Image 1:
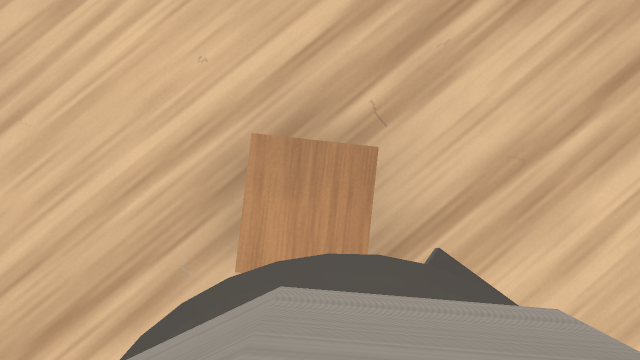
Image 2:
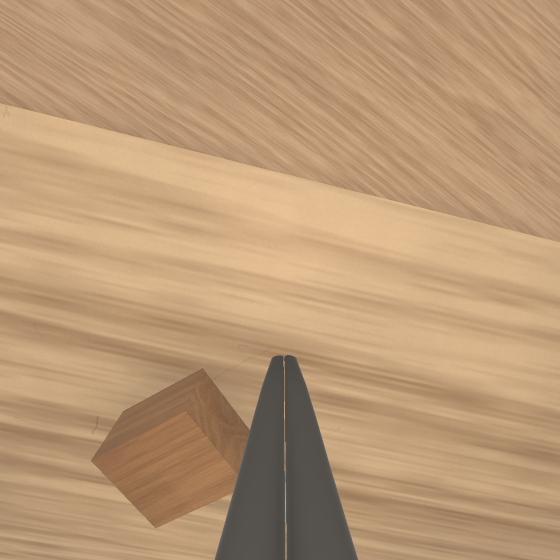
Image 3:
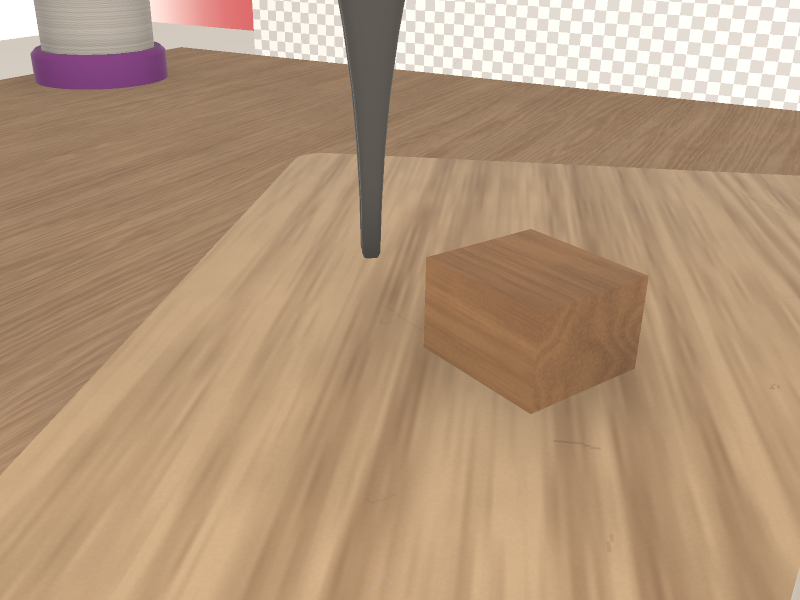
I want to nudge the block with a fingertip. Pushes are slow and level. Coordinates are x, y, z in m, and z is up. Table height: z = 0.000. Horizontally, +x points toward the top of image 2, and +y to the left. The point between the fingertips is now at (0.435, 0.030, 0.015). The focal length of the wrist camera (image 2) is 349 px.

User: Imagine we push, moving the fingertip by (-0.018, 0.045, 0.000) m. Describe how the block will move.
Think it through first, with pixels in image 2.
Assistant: The push goes from (283, 360) to (163, 403).
In image 2, it goes mostly left.
The center of mass is at (179, 445).
The push's line passes above the center of mass.
Pushing left, above the center of mass, turns it counterclockwise.
Answer: It slides, and turns counterclockwise by about 30° (seen from above).

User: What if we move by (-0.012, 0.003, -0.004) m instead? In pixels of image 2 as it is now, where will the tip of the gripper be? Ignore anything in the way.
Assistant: (274, 384)

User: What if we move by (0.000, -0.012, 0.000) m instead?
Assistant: (316, 360)

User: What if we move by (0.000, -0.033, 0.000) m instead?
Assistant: (377, 360)

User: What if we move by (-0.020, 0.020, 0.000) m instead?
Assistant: (229, 408)
